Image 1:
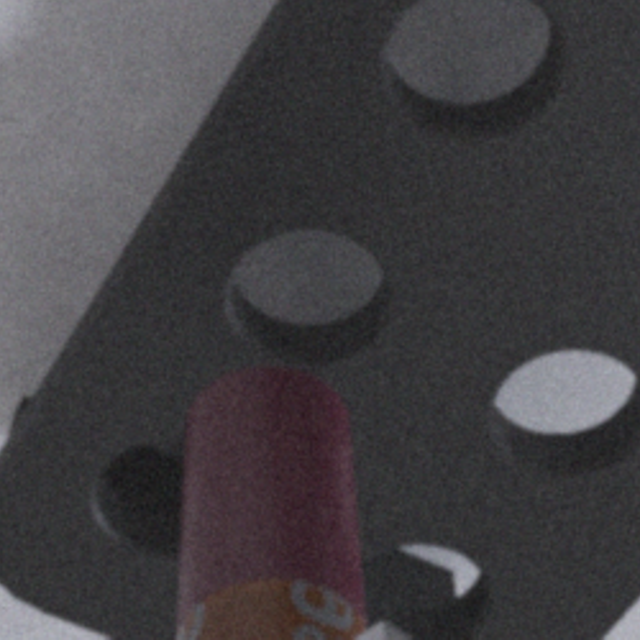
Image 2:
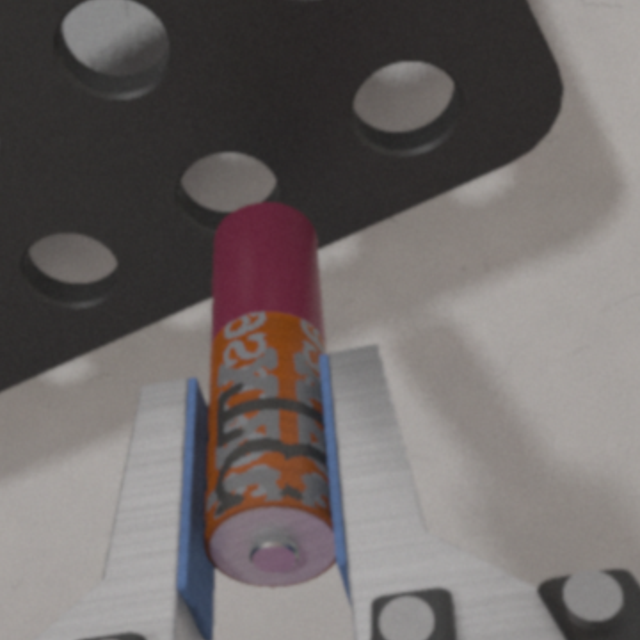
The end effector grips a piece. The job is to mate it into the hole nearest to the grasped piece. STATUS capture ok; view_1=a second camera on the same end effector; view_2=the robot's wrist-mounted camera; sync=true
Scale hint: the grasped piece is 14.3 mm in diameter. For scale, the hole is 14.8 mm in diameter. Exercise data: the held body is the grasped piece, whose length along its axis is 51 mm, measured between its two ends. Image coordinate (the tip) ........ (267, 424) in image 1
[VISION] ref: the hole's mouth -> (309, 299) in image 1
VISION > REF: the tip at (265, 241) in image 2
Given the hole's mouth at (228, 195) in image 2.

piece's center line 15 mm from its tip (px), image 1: (270, 564)
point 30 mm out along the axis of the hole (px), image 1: (312, 552)
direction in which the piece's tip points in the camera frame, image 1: [-0.02, -0.47, 0.88]
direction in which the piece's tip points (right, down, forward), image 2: [0.00, -0.60, 0.80]
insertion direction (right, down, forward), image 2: [-0.01, -0.64, 0.77]
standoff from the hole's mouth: 12.3 mm
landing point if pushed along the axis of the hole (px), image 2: (263, 187)
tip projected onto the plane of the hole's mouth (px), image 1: (269, 331)
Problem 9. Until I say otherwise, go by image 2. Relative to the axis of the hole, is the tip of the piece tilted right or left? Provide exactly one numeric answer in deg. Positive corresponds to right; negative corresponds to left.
0
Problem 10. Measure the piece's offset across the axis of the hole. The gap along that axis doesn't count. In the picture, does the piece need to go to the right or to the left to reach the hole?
It needs to go to the left.
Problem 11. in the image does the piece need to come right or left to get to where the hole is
left
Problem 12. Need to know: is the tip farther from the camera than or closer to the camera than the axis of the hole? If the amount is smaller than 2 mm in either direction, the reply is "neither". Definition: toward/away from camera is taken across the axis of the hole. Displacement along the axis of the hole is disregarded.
neither
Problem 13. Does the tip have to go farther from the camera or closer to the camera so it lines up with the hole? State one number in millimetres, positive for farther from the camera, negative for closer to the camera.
1.4
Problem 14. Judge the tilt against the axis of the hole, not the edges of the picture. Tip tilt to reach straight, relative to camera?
3° toward the camera.
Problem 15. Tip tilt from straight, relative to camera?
3° away from the camera.
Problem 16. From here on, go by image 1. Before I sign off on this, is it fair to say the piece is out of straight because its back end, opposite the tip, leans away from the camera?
Yes
